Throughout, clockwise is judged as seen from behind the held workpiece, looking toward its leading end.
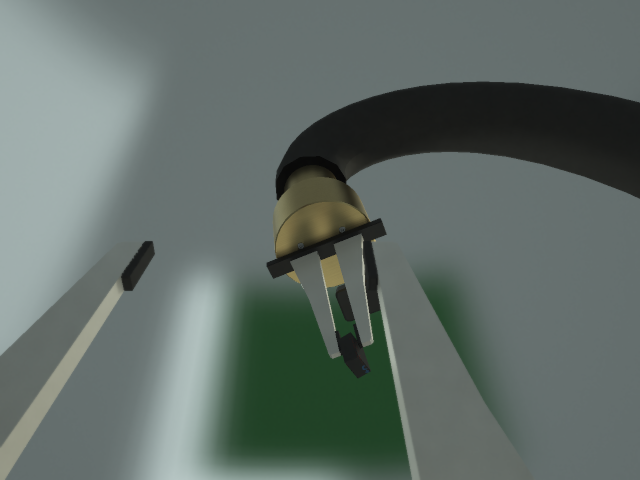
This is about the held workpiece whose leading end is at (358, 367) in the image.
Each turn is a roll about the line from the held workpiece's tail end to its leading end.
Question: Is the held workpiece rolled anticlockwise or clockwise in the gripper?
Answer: Clockwise
